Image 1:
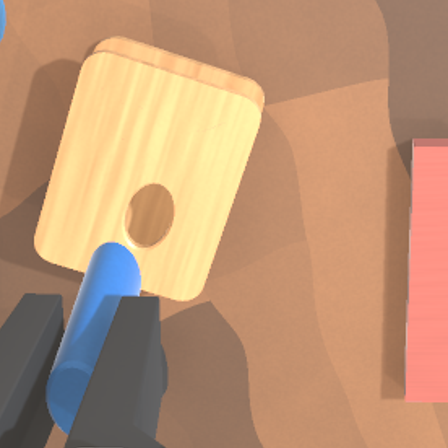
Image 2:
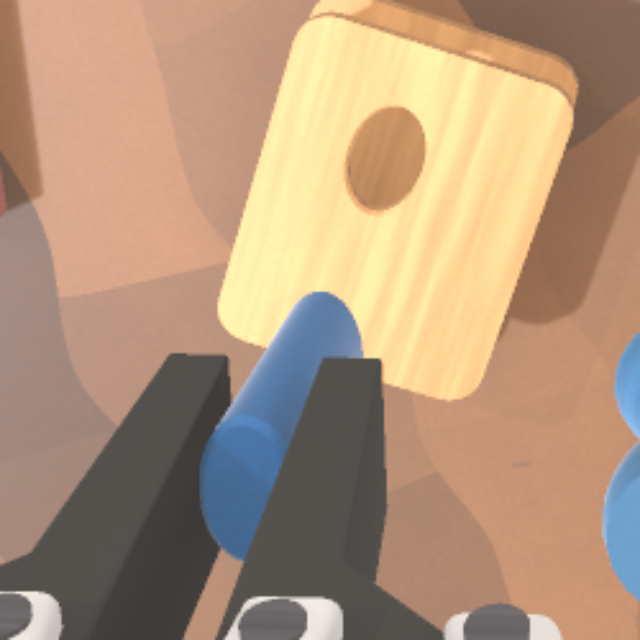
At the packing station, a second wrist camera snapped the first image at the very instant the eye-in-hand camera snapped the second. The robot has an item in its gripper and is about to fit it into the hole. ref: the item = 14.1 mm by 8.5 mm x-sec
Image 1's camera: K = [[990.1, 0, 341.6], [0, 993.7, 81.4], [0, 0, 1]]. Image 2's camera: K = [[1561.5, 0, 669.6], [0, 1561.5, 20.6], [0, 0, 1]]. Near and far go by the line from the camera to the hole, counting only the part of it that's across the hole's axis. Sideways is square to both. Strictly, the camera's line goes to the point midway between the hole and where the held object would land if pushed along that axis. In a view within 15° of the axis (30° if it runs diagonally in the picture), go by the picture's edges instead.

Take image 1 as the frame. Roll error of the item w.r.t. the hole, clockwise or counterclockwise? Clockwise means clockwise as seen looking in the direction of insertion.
counterclockwise
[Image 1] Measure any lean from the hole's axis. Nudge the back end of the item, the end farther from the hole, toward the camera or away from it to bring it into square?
Toward the camera
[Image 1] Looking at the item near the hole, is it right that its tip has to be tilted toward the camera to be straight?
No
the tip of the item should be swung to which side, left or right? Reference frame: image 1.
right
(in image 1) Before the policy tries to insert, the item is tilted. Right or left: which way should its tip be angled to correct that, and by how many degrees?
Right, 4 degrees
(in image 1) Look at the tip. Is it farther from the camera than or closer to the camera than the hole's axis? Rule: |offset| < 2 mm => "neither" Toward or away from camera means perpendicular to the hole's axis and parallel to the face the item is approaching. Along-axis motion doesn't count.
closer
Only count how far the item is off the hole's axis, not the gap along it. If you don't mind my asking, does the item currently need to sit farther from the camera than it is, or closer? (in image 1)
farther
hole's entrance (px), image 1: (148, 217)
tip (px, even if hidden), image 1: (115, 275)
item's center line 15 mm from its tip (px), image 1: (96, 337)
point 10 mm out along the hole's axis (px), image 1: (138, 241)
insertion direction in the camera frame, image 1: [0.00, -0.33, 0.94]
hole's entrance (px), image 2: (386, 161)
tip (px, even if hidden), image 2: (323, 352)
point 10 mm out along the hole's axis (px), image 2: (372, 196)
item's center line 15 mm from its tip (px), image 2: (286, 419)
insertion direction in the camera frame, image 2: [0.00, -0.33, 0.94]
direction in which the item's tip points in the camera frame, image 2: [0.02, -0.22, 0.98]
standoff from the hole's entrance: 33.5 mm
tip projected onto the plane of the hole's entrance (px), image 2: (379, 209)
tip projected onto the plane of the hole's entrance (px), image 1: (152, 187)
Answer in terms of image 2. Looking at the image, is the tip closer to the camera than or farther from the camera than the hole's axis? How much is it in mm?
6.5 mm farther
